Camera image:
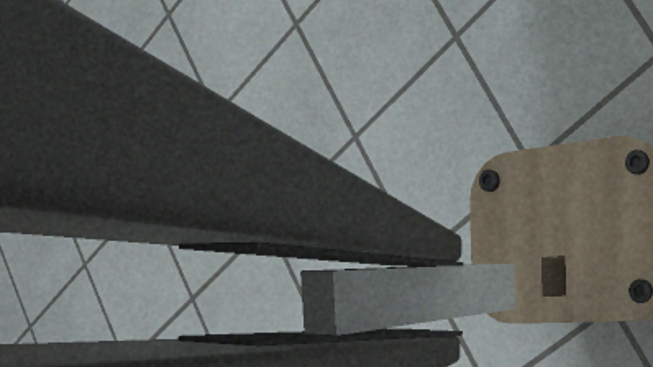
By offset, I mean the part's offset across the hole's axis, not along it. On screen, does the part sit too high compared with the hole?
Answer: No
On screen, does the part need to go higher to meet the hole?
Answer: Yes
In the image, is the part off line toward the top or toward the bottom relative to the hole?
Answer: Toward the bottom
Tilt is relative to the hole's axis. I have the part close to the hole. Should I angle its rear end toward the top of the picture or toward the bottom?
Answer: Top
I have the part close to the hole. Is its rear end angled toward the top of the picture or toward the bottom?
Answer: Bottom
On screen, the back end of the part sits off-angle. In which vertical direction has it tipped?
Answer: Down
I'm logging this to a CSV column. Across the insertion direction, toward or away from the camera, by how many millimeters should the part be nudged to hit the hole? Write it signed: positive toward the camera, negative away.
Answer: -1.9
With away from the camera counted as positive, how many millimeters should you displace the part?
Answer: 1.9 mm
